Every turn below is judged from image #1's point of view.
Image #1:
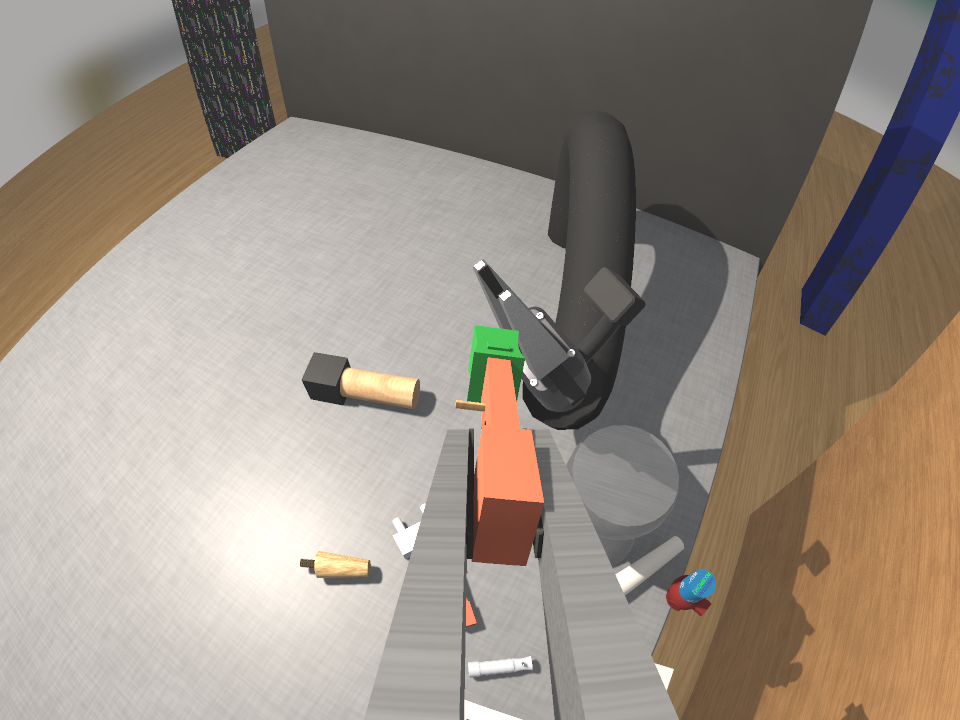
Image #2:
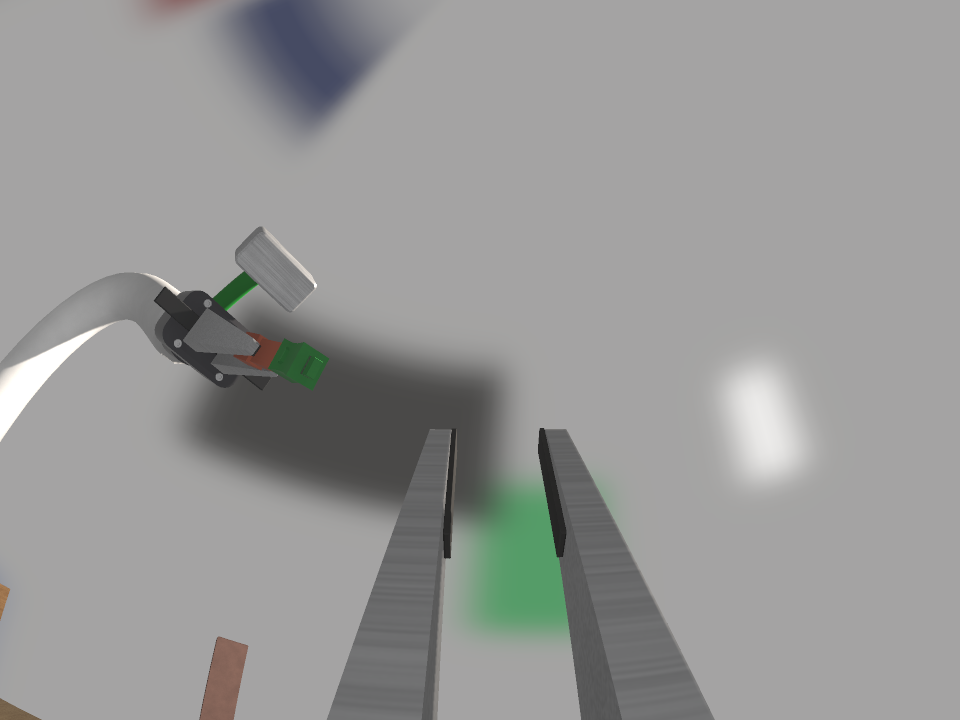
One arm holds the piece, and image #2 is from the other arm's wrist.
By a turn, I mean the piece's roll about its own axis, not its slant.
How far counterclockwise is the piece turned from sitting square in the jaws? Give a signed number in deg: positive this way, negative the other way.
-7.7
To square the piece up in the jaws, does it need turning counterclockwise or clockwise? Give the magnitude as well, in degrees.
Counterclockwise, 7.7 degrees
